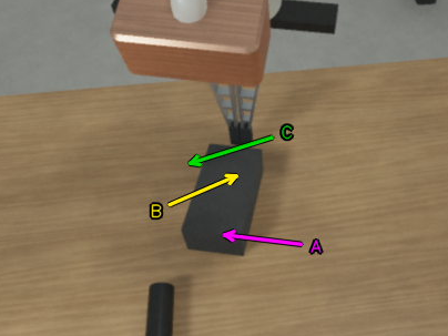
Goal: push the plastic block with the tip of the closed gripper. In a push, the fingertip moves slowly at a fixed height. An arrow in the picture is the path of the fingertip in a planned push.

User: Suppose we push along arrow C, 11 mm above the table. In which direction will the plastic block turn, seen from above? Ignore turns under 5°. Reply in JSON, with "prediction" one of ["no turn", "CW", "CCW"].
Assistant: {"prediction": "CCW"}
